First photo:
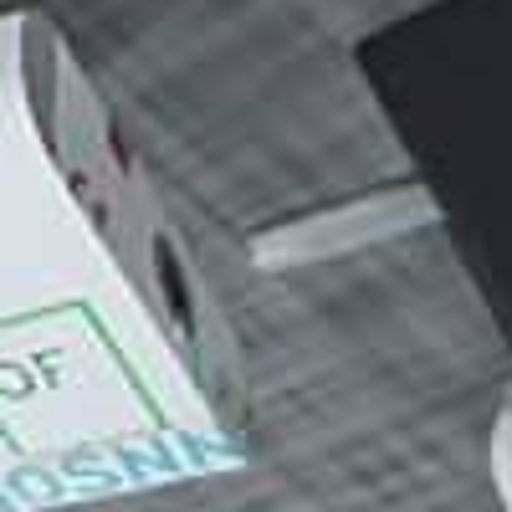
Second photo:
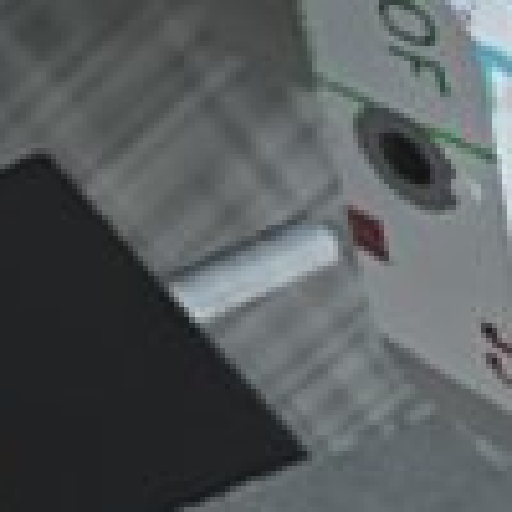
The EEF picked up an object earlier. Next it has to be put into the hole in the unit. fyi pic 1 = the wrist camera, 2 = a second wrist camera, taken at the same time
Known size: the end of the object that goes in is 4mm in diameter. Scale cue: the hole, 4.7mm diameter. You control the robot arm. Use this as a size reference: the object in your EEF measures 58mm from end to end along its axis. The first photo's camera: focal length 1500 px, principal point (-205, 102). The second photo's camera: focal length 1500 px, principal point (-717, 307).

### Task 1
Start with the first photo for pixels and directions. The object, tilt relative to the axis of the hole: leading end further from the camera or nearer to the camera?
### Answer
nearer
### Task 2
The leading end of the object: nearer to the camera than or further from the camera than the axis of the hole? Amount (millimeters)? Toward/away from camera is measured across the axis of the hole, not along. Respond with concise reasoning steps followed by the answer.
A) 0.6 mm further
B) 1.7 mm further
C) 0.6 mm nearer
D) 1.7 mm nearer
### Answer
The first photo: leading end at (249, 254), hole at (174, 285)
The second photo: leading end at (326, 233), hole at (405, 158)
Let g be the gap along the axis, d the offset away from the first photo's camera, and s the offset downward in the first photo
s ≈ -0.7 mm
In the first photo it looks 6.2 mm out along the axis: 0.97 g + 0.26 d = 6.2
In the second photo it looks 1.7 mm across the axis (down is positive): -1.0 d + 0.01 s = 1.7
Solving: g = 6.8 mm, d = -1.7 mm
Answer: D
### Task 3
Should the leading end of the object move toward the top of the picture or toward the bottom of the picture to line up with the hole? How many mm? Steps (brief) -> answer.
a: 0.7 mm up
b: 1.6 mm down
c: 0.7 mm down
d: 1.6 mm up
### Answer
Leading end at (249, 254), hole at (174, 285)
Gap along the axis ≈ 6.8 mm
Pushed straight in, it lands at (165, 277)
Its miss has a component of 9.3 px toward the top of the picture
Scale that way ≈ 12.65 px/mm
Offset = 9.3 / 12.65 = 0.7 mm
Answer: c
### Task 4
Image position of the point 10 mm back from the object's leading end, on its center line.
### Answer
(377, 211)
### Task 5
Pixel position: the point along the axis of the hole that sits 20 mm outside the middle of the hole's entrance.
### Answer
(428, 216)
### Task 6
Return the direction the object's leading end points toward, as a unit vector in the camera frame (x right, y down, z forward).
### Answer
[-0.87, 0.36, 0.33]
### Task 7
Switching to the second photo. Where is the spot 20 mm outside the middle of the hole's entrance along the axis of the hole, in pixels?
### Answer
(142, 310)
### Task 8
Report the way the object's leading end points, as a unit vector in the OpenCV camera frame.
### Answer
[0.87, -0.45, -0.21]
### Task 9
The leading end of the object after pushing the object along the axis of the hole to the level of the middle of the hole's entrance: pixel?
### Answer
(418, 181)
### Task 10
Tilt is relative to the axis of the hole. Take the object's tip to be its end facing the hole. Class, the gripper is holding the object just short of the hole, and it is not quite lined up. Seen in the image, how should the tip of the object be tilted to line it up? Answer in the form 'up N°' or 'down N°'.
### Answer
up 6°
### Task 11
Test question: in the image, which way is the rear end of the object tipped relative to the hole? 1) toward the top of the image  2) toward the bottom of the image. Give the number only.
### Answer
1
